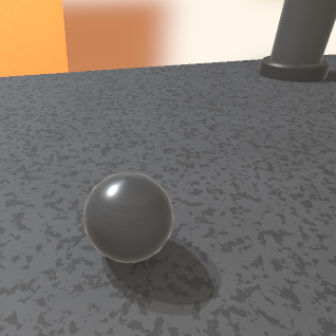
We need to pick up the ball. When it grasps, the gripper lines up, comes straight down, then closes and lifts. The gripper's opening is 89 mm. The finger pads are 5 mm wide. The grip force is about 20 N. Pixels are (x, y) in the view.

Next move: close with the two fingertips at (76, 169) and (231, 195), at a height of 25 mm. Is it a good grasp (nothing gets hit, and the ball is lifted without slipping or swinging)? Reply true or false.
false
